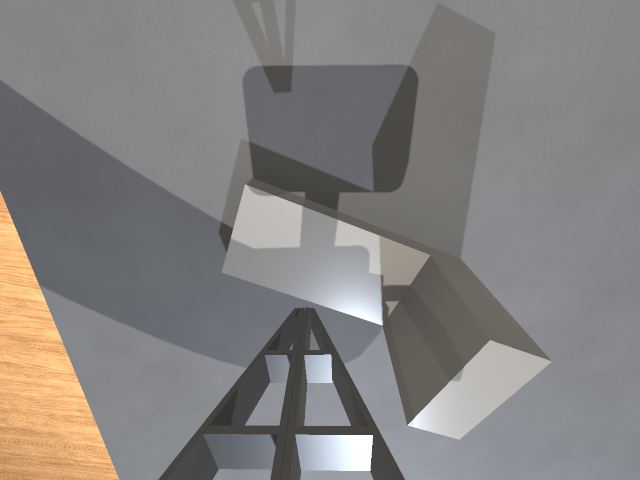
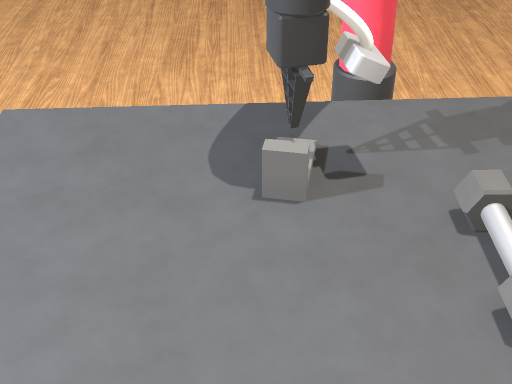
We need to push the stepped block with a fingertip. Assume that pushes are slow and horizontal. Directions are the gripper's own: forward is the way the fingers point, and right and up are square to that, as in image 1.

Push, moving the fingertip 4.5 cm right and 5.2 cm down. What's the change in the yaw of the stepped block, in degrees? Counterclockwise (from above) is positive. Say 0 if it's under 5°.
21
